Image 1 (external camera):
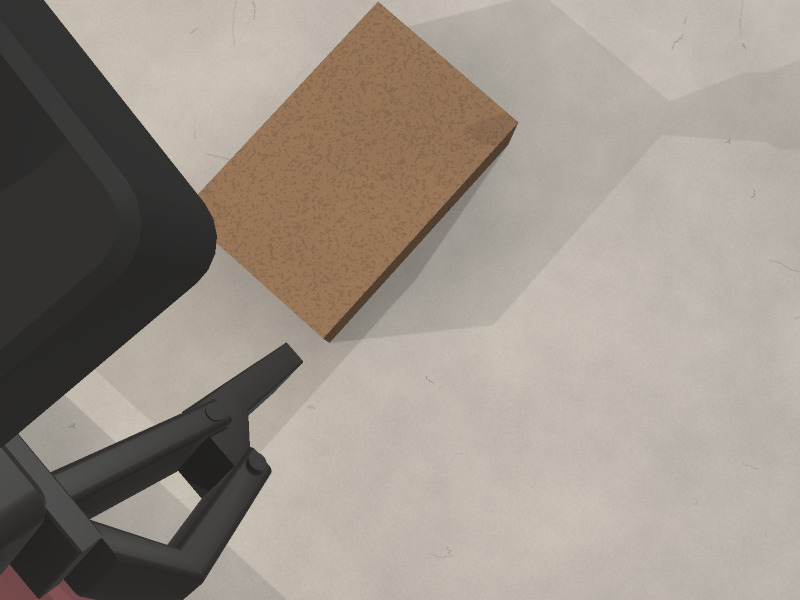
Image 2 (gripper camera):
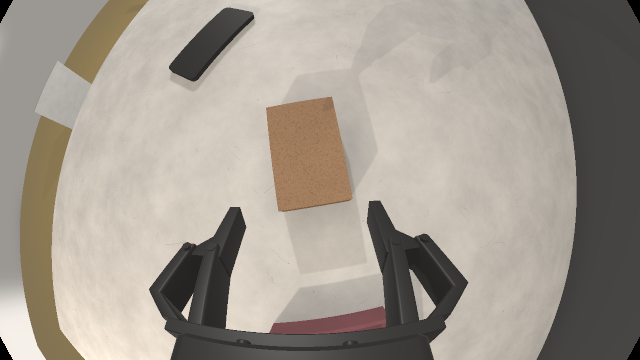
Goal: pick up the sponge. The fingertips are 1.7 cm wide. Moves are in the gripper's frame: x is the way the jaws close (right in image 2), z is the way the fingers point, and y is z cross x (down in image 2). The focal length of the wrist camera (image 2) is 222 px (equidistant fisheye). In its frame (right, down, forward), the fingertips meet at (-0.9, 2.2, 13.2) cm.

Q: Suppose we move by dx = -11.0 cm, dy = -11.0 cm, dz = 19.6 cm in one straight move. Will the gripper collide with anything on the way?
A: Yes

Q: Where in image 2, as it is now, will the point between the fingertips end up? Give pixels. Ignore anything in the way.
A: (222, 54)
